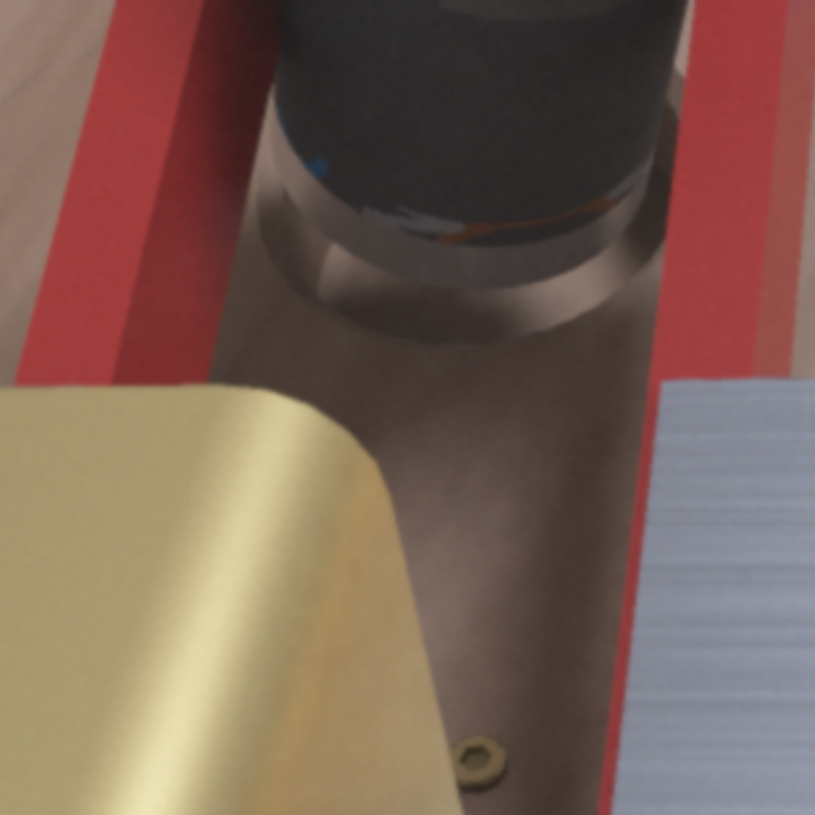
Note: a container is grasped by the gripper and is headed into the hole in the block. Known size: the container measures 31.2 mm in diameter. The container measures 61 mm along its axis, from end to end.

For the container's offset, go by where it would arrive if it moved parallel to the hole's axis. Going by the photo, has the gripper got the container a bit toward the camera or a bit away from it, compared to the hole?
A bit toward the camera, 3 mm.

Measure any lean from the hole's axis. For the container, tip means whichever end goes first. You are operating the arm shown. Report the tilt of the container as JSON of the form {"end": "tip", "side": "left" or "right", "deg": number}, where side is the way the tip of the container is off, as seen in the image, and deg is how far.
{"end": "tip", "side": "left", "deg": 16}

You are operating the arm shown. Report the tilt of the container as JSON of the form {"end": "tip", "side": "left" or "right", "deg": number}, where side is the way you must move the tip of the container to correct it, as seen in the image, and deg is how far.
{"end": "tip", "side": "right", "deg": 16}

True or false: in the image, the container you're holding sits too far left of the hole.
True

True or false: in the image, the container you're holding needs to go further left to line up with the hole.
False
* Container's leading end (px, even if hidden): (459, 158)
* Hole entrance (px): (480, 168)
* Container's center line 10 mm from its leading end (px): (471, 74)
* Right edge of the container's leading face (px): (616, 145)
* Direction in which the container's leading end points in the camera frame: [-0.18, 0.53, 0.83]
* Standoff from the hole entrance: 5 mm
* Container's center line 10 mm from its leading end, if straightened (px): (434, 73)
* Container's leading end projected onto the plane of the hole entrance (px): (471, 201)
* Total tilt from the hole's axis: 17°
